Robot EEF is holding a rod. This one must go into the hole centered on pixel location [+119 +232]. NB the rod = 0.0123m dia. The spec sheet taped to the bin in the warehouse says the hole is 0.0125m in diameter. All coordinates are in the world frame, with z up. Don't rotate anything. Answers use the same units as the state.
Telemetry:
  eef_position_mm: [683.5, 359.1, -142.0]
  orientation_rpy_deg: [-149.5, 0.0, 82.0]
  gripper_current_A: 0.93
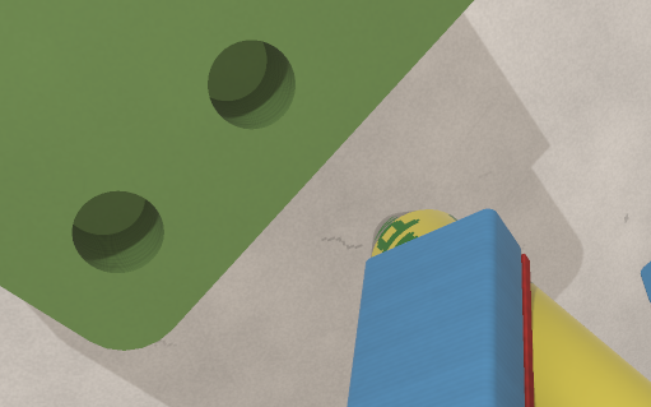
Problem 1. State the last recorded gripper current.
0.93 A
